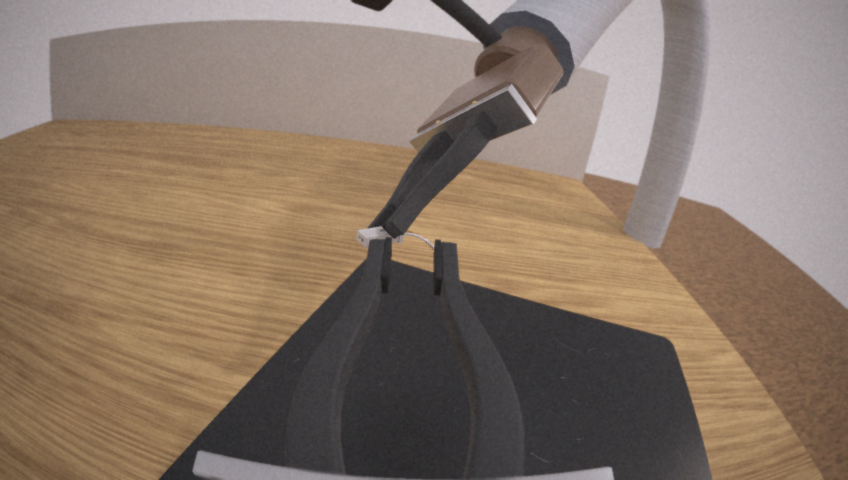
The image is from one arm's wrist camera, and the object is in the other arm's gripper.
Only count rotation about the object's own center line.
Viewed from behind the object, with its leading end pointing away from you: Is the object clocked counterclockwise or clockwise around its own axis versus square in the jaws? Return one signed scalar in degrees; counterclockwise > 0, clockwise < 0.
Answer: 30

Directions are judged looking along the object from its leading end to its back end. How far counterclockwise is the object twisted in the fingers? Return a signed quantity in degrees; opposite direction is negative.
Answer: -30

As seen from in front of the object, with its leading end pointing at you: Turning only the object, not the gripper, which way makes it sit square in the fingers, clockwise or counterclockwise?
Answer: Counterclockwise

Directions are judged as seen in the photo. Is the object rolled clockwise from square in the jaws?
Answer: Yes
